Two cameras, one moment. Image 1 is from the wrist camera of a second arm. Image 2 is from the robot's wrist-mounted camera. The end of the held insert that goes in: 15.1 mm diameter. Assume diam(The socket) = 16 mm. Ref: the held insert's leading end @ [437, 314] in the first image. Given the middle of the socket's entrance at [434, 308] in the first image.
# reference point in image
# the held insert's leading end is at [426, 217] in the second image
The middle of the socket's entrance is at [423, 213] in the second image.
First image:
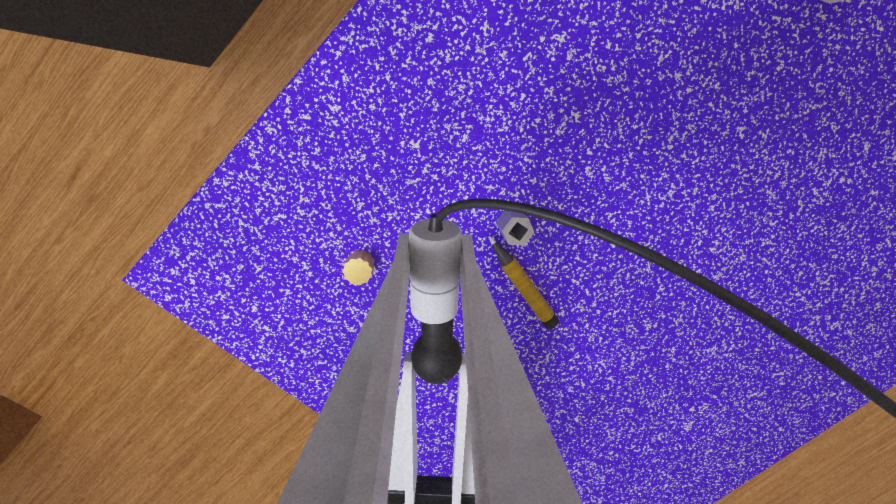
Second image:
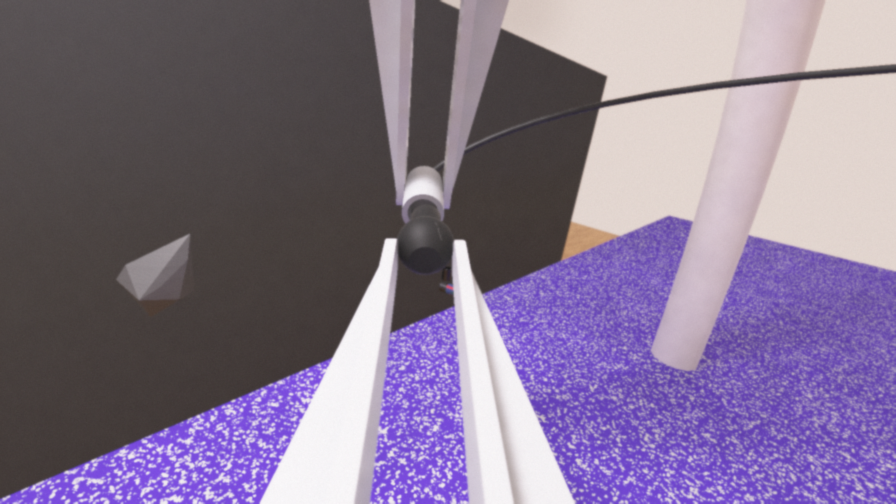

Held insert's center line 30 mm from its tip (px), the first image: [436, 360]
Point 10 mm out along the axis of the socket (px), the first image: [434, 324]
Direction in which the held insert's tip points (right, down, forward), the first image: [0.03, -0.85, -0.52]
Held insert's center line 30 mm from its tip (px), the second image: [425, 248]
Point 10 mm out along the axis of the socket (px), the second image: [422, 222]
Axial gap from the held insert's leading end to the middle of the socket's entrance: 4.1 mm
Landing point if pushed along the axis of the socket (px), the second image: [426, 213]
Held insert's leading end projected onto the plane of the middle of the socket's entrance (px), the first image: [437, 307]
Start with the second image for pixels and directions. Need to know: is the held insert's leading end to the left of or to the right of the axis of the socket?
Right
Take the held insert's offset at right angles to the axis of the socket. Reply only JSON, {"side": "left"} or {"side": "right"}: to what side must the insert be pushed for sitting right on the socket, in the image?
{"side": "left"}
